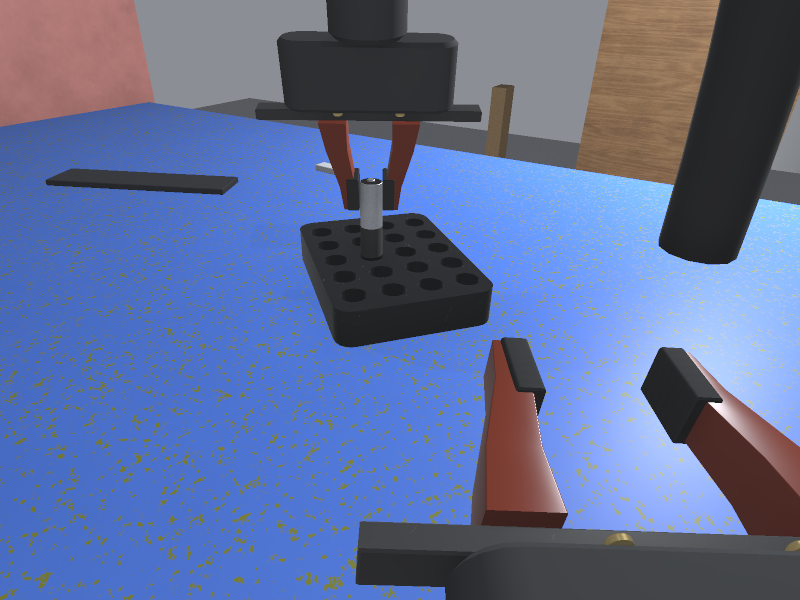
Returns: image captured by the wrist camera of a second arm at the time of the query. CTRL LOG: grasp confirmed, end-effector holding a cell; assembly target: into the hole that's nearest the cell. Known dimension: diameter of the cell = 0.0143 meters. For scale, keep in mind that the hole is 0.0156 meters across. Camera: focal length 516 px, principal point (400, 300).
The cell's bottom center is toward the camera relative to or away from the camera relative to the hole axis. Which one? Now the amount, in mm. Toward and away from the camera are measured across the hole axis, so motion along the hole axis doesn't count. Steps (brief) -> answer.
Bottom at (371, 254), hole at (371, 255)
Gap along the axis ≈ 0.1 mm
Pushed straight in, it lands at (371, 254)
Its miss has a component of 1.4 px away from the camera
Scale that way ≈ 0.65 px/mm
Offset = 1.4 / 0.65 = 2.2 mm
Final answer: Away, 2.2 mm
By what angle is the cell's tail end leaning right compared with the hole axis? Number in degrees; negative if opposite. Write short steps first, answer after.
Bottom at (371, 254)
50 mm back along its center line: (371, 181)
If it were straight, that would be at (371, 181)
The difference has a component of 0.0 px right
At about 1.61 px/mm, that's 0.0 / 1.61 = 0.0 mm
Its tail end leans asin(0.0 / 50) = 0° that way
Final answer: 0
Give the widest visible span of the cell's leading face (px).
21 px
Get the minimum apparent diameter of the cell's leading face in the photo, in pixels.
9 px
